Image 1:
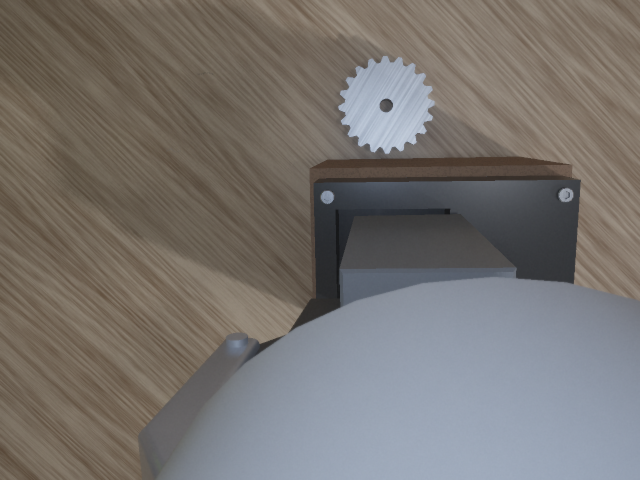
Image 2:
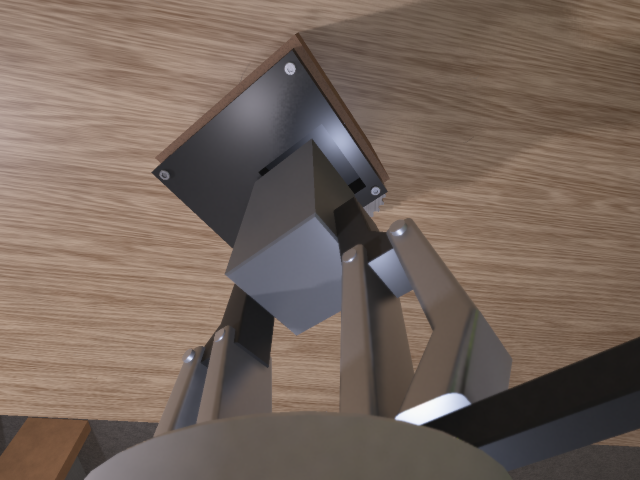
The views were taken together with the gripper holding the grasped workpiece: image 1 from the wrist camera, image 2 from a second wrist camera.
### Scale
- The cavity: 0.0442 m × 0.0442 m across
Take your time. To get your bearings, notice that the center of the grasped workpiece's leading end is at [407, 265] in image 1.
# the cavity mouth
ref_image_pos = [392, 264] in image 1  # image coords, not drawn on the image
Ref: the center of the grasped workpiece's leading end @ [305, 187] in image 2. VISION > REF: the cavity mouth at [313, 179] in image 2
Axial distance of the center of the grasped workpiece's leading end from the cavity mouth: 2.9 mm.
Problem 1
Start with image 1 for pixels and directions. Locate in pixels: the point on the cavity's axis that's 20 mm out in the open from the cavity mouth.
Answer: [393, 277]
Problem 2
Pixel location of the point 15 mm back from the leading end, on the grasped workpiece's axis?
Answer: [409, 275]
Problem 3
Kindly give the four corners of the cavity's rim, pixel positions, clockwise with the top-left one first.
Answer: [335, 209], [450, 208], [447, 318], [337, 317]
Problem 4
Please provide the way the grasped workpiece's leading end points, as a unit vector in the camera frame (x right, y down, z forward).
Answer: [0.09, -0.18, 0.98]
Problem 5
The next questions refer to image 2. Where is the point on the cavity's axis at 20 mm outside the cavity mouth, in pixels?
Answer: [313, 194]
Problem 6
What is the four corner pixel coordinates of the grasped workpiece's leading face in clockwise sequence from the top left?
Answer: [257, 181], [311, 140], [352, 192], [300, 228]
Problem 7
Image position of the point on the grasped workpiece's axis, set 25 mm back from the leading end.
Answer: [305, 207]
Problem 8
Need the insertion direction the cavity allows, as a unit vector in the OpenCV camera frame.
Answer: [-0.03, -0.54, 0.84]
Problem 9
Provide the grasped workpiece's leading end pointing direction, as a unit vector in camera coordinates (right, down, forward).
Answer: [-0.03, -0.54, 0.84]
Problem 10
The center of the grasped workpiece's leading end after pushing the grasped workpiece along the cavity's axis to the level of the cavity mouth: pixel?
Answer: [305, 185]
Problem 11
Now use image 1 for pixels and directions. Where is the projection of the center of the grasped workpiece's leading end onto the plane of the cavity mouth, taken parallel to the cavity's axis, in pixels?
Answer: [406, 263]
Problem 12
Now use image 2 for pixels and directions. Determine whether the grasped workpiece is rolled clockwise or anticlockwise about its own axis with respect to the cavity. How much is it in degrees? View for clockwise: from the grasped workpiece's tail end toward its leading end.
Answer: 0.7° anticlockwise
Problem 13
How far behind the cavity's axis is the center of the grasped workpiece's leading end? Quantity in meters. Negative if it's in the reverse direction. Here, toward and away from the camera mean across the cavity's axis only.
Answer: 0.004
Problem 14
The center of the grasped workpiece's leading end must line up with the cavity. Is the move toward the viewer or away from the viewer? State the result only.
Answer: toward
